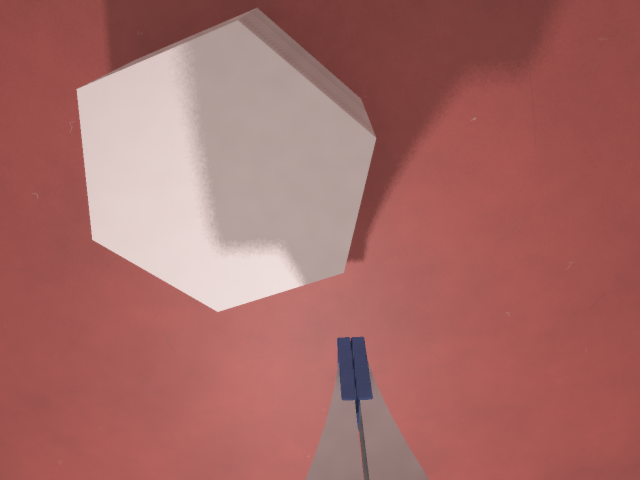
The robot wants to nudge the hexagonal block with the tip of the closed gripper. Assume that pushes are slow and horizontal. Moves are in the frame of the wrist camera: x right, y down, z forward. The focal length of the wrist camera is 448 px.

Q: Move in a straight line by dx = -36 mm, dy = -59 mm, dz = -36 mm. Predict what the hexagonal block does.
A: It slides along with almost no turn.

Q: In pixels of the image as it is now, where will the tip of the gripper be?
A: (237, 184)

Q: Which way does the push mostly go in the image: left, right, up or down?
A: up

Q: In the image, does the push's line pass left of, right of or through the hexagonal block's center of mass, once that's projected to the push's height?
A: Through it

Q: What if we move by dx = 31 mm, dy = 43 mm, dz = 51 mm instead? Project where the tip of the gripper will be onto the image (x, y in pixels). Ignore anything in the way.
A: (406, 412)

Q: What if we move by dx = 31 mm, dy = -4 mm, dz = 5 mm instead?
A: (428, 337)

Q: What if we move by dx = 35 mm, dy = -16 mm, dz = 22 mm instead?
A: (429, 300)

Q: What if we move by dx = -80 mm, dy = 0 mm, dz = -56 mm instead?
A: (48, 407)

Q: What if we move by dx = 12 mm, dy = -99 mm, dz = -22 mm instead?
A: (392, 65)
